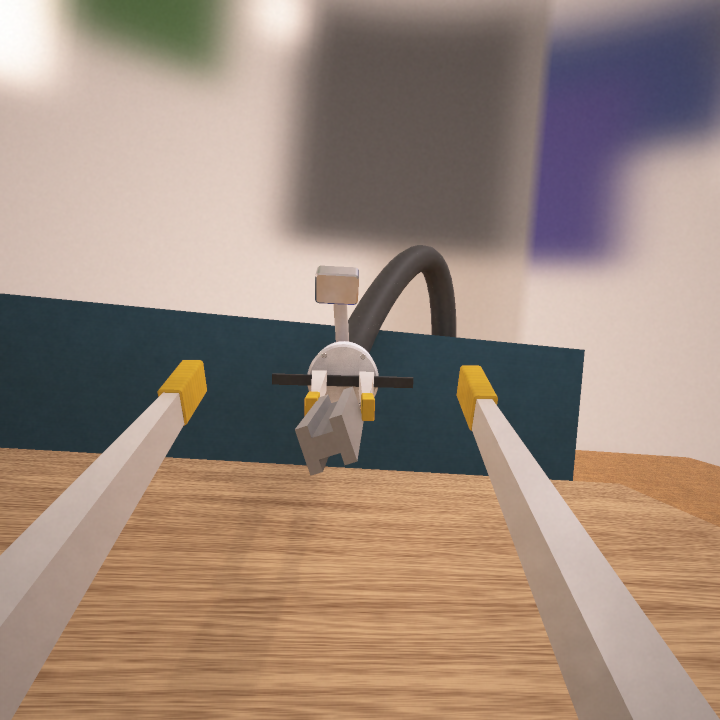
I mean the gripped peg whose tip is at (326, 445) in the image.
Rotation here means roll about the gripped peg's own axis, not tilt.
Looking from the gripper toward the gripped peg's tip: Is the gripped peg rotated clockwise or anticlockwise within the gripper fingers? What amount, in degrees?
Clockwise, 20 degrees
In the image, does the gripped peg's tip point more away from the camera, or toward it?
Toward
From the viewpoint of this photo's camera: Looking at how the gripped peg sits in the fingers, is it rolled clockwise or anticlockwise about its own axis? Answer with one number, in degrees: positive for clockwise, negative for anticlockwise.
-20
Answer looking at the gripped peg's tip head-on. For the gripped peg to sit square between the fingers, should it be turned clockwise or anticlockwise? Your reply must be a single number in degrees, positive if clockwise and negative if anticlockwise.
20
